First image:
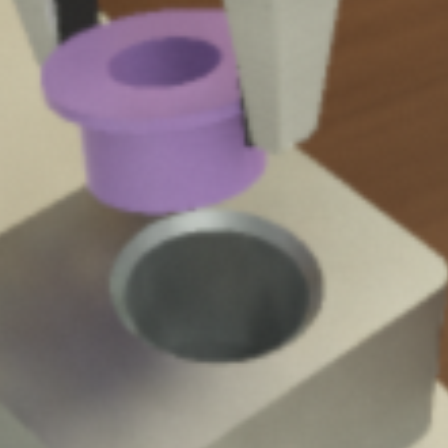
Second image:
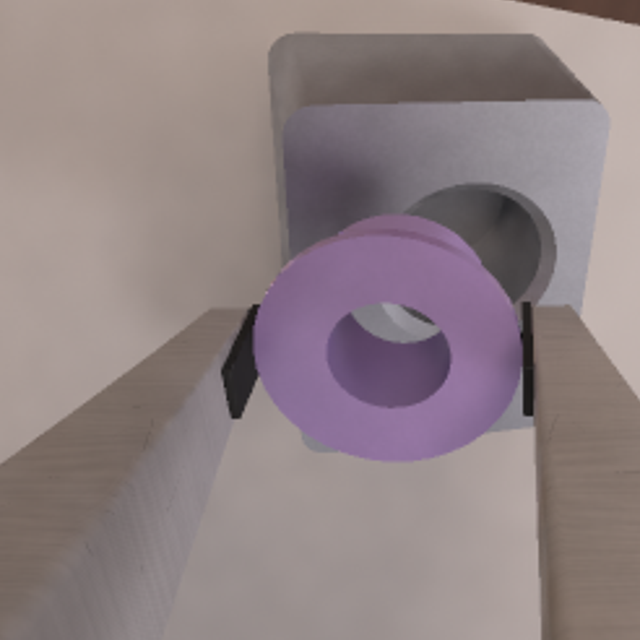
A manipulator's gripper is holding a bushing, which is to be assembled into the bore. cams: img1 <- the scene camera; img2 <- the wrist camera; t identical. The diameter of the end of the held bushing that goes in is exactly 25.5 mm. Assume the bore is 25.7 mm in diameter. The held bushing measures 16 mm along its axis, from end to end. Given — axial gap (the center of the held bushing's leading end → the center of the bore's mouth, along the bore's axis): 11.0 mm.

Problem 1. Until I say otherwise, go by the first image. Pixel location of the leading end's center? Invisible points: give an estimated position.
(176, 167)
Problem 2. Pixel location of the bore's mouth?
(217, 284)
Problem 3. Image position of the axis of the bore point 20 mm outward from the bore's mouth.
(223, 176)
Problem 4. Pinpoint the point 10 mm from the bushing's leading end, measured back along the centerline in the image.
(169, 103)
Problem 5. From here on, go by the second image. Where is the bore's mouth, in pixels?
(467, 267)
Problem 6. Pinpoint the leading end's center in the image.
(401, 295)
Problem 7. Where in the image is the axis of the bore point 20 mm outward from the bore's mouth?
(500, 340)
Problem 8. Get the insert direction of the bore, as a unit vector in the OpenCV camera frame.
[-0.28, -0.57, 0.77]
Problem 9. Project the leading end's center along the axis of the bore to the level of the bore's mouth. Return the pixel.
(388, 256)
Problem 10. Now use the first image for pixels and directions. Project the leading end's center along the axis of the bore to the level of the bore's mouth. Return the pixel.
(174, 225)
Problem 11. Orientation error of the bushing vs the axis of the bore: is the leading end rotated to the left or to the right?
right
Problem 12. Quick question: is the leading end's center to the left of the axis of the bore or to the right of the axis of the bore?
left
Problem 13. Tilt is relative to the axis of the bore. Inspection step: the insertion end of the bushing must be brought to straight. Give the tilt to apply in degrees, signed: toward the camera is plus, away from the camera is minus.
-14°
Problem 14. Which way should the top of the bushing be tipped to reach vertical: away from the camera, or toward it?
toward
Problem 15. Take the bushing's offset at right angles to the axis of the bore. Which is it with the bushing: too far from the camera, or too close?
Too far from the camera, 11.3 mm.
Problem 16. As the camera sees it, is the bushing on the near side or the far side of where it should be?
the far side
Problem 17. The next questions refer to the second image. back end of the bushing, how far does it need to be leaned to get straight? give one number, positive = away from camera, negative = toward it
+9°
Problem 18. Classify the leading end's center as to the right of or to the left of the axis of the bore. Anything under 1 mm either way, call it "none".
left
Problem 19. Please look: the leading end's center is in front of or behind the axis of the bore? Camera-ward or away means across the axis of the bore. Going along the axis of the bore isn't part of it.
in front
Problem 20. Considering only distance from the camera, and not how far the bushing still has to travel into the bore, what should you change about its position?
Move it farther from the camera
